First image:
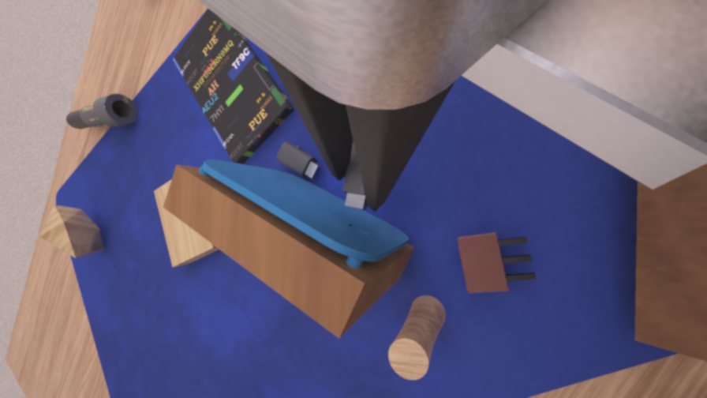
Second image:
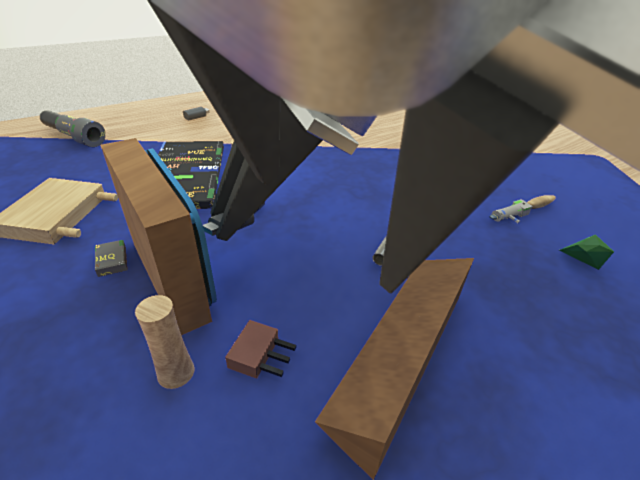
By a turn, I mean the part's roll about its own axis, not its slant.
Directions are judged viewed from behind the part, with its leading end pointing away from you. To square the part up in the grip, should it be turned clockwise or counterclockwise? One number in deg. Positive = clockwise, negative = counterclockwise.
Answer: -11
